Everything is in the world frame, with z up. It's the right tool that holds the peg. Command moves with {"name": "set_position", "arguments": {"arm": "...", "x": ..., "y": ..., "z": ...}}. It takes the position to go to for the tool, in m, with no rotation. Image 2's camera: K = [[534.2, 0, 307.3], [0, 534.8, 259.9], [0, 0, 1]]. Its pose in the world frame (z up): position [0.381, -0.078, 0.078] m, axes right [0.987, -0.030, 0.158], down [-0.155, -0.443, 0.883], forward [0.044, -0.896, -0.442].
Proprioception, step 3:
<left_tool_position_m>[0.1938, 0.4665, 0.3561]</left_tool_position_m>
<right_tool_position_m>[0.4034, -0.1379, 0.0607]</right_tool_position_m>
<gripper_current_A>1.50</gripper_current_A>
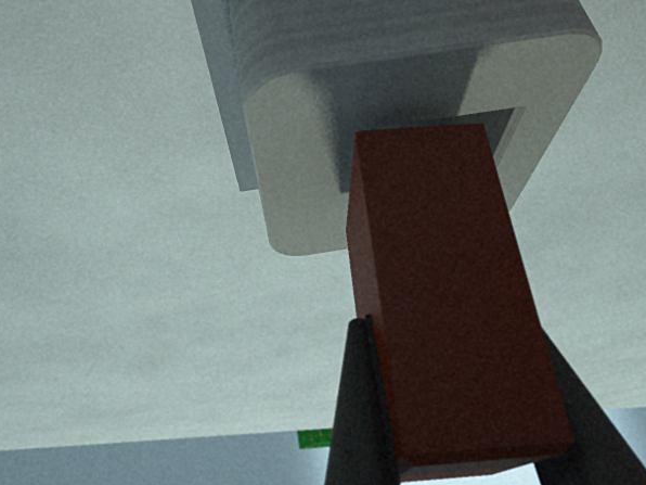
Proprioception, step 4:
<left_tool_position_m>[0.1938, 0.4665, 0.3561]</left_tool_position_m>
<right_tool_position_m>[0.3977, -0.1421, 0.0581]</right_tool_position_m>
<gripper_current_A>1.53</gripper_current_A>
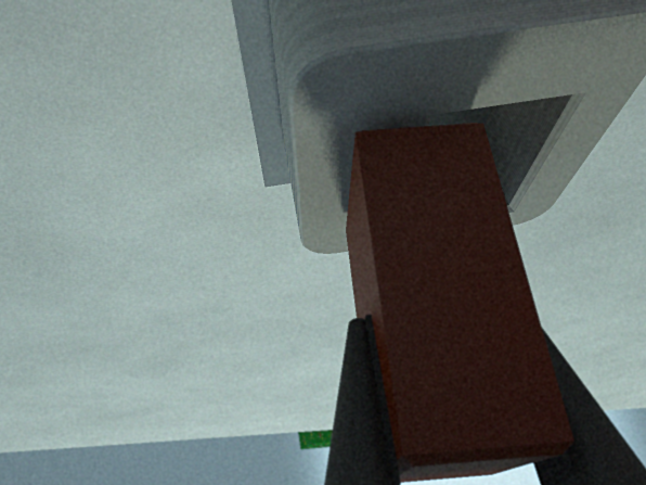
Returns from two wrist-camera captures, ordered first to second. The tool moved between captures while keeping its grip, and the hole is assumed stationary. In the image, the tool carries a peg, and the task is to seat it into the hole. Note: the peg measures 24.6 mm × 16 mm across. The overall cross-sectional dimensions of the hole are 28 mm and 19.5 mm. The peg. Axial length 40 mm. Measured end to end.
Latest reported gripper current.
1.53 A

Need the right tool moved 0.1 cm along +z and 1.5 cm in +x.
{"name": "set_position", "arguments": {"arm": "right", "x": 0.4127, "y": -0.1421, "z": 0.0591}}

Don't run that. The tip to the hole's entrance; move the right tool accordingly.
{"name": "set_position", "arguments": {"arm": "right", "x": 0.4107, "y": -0.1467, "z": 0.0559}}
